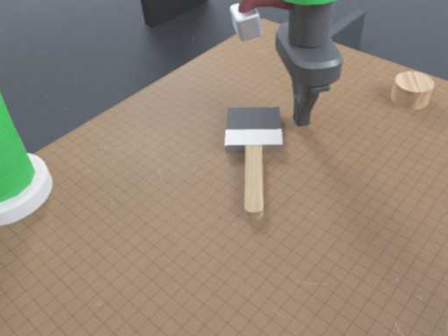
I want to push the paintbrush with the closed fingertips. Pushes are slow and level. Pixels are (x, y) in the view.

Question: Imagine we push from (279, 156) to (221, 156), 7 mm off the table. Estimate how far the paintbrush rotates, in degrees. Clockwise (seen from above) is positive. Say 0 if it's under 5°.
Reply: 37
